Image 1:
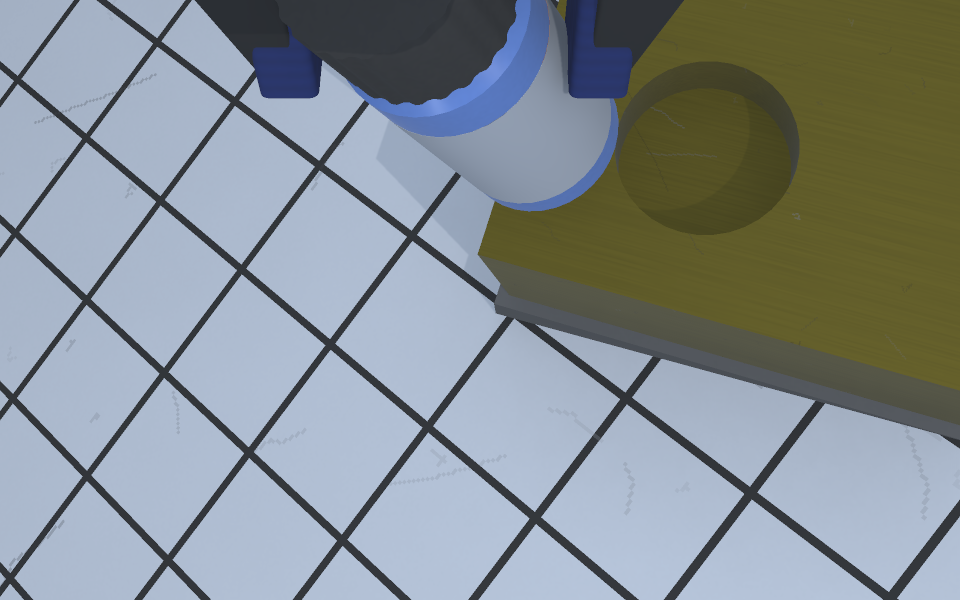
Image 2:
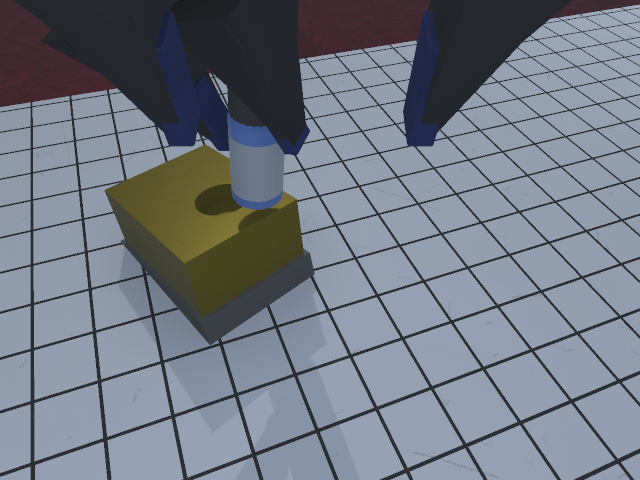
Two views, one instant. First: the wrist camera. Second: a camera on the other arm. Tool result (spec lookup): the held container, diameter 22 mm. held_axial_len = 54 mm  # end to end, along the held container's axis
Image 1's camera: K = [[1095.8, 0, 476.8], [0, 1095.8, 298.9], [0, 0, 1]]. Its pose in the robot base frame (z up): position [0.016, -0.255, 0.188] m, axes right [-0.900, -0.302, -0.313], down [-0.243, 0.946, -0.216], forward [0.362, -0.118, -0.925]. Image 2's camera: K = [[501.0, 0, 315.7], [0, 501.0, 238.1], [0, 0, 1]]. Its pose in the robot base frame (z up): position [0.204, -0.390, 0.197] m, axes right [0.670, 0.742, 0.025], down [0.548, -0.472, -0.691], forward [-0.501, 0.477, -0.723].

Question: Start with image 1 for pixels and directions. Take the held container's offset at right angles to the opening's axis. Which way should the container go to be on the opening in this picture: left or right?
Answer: right

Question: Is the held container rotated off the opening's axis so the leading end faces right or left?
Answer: Right

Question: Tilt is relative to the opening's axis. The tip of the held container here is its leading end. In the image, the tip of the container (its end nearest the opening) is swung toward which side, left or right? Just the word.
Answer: right

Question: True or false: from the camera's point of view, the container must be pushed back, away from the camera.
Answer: False

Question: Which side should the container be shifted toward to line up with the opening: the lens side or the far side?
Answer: the lens side

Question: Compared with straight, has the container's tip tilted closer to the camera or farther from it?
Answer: Closer to the camera.

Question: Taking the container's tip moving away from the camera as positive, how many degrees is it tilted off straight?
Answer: -2°
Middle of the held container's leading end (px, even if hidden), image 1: (543, 137)
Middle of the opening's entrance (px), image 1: (705, 146)
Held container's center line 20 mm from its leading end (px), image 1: (494, 84)
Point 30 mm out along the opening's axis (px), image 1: (714, 65)
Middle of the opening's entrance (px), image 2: (221, 199)
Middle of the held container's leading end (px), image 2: (257, 196)
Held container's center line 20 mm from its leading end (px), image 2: (257, 158)
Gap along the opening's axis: 8.0 mm
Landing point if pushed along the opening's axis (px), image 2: (260, 210)
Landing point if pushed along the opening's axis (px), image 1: (549, 154)

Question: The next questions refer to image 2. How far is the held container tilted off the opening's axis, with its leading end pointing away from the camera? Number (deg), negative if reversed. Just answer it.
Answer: 8

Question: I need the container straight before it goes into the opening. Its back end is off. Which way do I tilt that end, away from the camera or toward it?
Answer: Away from the camera.
